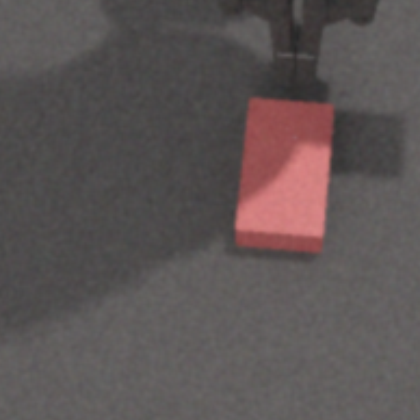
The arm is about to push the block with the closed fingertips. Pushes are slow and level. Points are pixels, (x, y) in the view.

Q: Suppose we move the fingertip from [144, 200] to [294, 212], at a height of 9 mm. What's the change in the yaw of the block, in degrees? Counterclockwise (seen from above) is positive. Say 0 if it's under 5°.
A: 41
